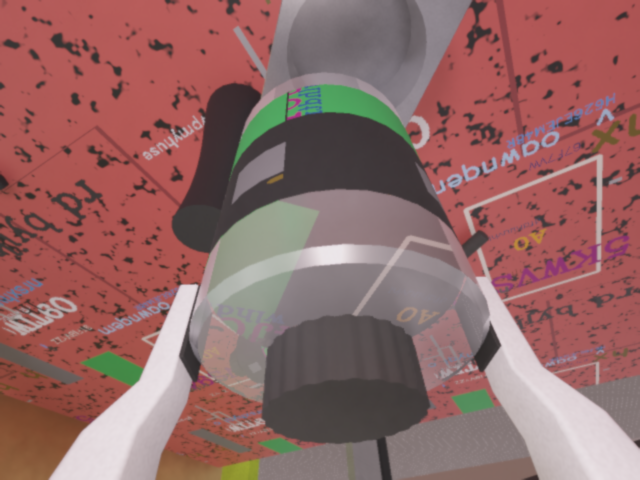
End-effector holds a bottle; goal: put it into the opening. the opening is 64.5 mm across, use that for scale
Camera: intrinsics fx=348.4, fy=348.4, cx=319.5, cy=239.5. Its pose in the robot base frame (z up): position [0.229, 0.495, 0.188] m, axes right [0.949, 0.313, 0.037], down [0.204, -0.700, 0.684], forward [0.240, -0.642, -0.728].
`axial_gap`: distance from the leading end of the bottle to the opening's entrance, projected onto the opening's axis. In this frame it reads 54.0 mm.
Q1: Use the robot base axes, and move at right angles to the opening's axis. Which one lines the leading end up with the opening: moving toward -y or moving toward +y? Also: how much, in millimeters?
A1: +y, 24 mm
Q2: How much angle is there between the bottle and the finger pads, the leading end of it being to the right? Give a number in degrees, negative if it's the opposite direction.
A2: 0
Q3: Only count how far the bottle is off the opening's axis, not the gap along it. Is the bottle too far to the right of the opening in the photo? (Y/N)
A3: N
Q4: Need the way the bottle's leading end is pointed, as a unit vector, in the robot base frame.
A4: [0.00, 0.00, -1.00]
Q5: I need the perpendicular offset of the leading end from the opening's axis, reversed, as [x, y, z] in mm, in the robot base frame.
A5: [10.6, 24.2, 0.0]
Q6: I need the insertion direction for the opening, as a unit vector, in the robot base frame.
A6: [0.00, 0.00, -1.00]
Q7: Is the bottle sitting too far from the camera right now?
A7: Yes
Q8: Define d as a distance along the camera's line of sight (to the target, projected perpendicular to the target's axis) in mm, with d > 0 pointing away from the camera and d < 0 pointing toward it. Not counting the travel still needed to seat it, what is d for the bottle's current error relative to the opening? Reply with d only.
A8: 15
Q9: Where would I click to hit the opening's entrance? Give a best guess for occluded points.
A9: (356, 58)
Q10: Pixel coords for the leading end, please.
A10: (323, 156)
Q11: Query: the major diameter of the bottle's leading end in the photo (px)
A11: 153 px
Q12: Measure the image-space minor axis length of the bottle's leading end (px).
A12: 137 px
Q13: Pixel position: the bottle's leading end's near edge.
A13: (302, 80)
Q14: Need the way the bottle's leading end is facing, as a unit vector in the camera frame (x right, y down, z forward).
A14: [-0.04, -0.68, 0.73]
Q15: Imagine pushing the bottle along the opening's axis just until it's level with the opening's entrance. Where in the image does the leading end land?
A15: (318, 101)
